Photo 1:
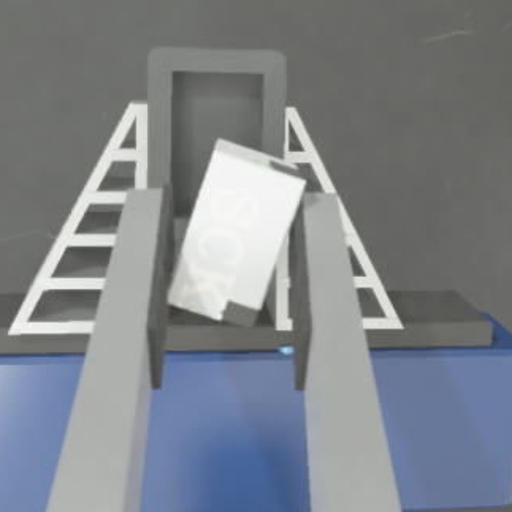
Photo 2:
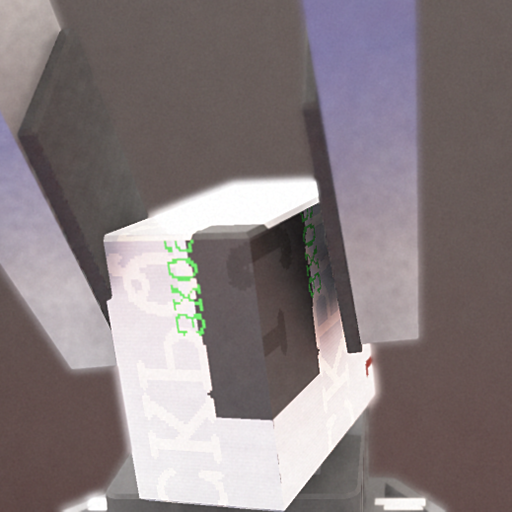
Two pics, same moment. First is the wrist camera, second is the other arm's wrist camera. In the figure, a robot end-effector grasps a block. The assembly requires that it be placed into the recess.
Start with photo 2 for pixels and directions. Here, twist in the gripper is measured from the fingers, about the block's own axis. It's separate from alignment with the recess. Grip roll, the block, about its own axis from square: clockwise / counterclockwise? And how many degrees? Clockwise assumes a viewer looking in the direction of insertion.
clockwise, 18 degrees

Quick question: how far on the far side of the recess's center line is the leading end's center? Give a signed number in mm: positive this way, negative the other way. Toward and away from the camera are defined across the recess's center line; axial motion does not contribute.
-13.9

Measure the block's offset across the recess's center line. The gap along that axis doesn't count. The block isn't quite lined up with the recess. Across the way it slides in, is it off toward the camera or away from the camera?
toward

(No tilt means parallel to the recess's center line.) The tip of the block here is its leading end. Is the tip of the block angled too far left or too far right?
Too far right

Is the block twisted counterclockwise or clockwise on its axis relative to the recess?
clockwise

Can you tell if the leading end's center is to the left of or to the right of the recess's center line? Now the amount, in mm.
right, 1.4 mm

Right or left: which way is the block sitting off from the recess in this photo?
right
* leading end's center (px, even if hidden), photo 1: (234,215)
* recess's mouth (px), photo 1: (216,146)
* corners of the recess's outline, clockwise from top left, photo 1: (171,70), (264,73), (260,218), (170,218)
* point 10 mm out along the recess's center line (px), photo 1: (220,151)
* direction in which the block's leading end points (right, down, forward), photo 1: [-0.04, -0.13, 0.99]
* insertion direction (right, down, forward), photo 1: [-0.13, -0.13, 0.98]
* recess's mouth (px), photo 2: (257,418)
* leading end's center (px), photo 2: (270,444)
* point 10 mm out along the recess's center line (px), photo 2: (255,344)
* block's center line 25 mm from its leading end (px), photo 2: (242,227)
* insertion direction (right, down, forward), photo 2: [0.00, 0.98, 0.21]
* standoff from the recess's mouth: 2.9 mm
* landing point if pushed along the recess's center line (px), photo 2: (271,469)
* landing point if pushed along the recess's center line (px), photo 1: (233,212)
